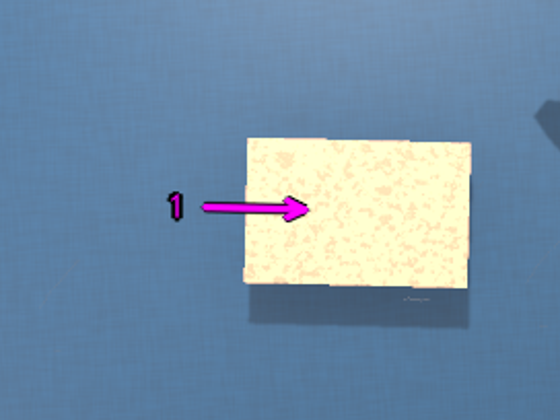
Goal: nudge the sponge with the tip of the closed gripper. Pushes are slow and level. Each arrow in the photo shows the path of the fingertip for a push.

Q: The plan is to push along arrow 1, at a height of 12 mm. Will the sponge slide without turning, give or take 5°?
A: Yes.
